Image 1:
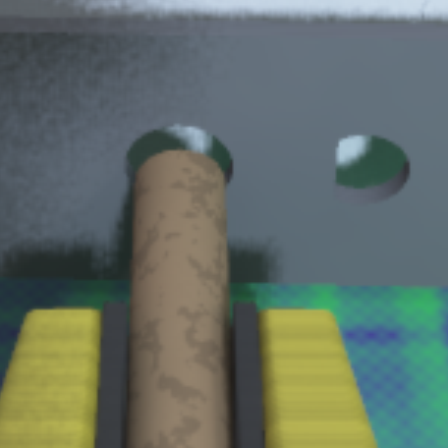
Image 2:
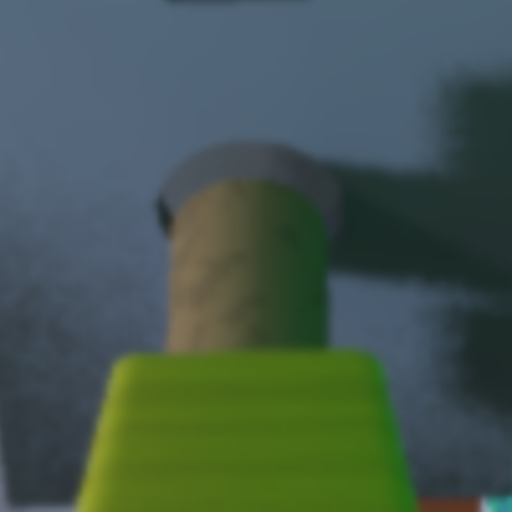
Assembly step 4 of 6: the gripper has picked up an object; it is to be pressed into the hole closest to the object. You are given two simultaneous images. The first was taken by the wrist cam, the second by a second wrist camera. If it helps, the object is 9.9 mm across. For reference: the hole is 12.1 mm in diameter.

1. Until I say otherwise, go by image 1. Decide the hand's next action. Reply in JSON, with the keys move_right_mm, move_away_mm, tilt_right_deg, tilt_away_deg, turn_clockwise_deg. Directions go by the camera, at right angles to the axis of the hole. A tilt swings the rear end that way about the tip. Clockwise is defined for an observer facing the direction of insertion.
{"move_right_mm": -0.2, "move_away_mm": 0.1, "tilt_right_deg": -2, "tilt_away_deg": 0, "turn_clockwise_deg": 0}
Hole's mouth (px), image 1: (178, 166)
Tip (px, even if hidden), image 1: (179, 174)
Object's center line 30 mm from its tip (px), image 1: (179, 397)
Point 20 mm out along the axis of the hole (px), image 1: (172, 304)
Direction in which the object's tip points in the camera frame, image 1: [0.00, -0.57, 0.82]
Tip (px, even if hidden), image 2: (249, 221)
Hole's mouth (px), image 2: (250, 208)
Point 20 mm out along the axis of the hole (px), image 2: (250, 452)
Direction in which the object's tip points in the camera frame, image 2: [0.00, -0.57, 0.82]
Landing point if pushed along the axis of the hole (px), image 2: (249, 207)
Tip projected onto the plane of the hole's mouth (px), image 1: (180, 166)
